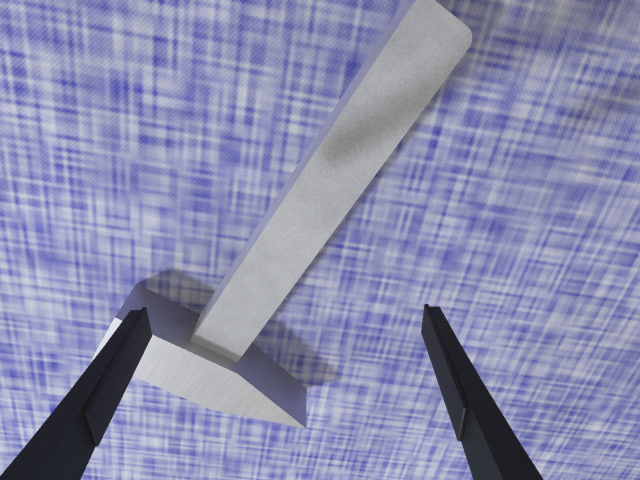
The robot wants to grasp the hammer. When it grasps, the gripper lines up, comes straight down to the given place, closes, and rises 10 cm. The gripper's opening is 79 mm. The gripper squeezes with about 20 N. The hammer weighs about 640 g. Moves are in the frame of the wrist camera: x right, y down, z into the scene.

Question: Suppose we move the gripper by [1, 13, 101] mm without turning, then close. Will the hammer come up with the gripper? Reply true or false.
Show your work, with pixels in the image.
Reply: Open fingertips: [225, 311] and [380, 309]
Their height above the table: 9 mm
Way in: a finger hits the hammer at [218, 318].
Answer: false

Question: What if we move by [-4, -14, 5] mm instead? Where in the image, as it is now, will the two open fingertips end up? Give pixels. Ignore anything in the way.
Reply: [143, 270] and [405, 267]

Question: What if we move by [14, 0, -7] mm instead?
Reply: [191, 325] and [479, 322]
